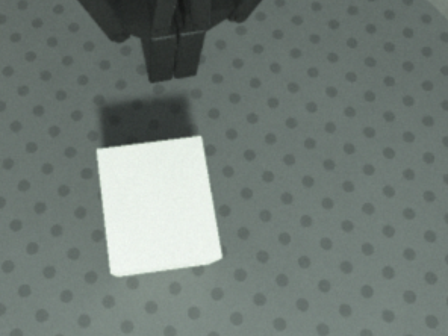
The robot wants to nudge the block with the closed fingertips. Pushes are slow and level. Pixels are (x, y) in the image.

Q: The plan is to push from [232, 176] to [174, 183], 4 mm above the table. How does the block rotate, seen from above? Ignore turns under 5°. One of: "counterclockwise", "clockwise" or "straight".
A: counterclockwise
